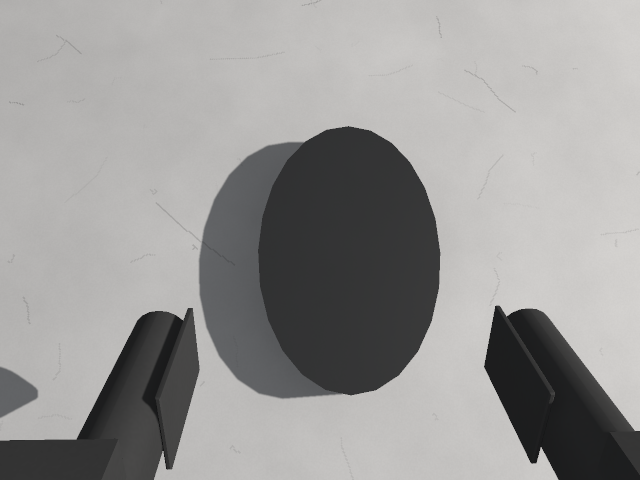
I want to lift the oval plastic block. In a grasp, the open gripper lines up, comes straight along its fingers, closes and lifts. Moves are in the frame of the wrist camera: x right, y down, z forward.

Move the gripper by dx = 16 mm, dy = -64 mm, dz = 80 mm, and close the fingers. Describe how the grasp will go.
The fingers miss it, and close on air.

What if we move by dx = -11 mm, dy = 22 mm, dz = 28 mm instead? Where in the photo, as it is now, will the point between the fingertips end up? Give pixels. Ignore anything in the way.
(304, 390)

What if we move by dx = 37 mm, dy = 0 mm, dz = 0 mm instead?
(491, 338)

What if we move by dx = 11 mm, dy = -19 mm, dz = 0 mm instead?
(386, 262)
